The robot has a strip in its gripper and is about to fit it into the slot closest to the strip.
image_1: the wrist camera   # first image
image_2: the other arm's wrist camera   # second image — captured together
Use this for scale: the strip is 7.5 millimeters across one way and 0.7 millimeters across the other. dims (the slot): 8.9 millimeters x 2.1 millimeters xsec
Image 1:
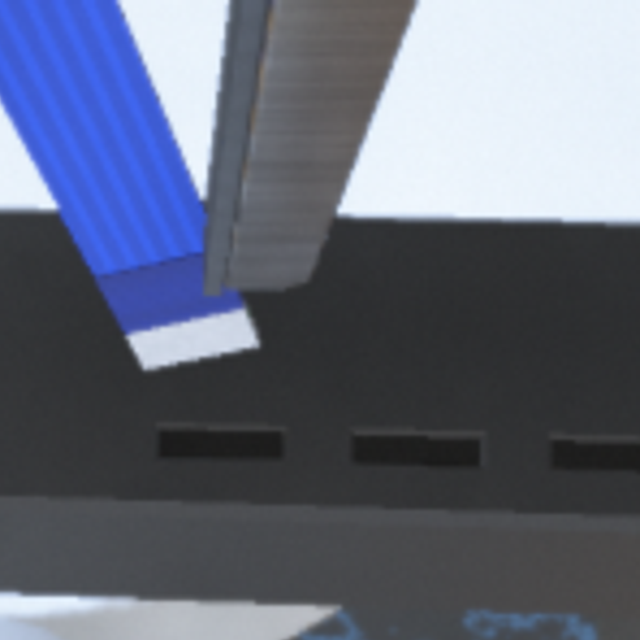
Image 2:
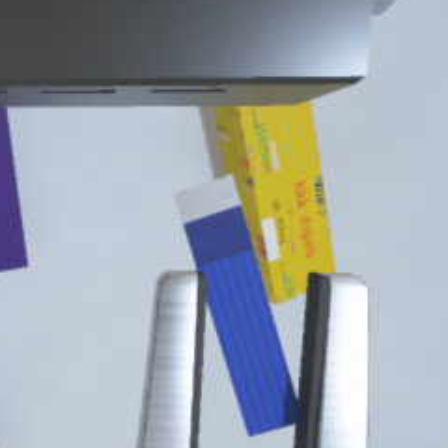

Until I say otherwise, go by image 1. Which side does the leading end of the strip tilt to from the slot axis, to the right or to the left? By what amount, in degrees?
Right, 20°
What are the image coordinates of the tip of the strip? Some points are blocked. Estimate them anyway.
(201, 352)
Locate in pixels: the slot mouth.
(221, 442)
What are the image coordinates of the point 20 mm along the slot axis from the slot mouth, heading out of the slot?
(251, 276)
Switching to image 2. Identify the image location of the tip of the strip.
(202, 184)
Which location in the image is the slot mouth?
(188, 90)
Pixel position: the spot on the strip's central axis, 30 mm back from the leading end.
(265, 396)
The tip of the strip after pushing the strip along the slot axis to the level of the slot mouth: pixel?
(207, 90)
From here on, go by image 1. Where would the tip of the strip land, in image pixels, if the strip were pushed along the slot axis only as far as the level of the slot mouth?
(188, 440)
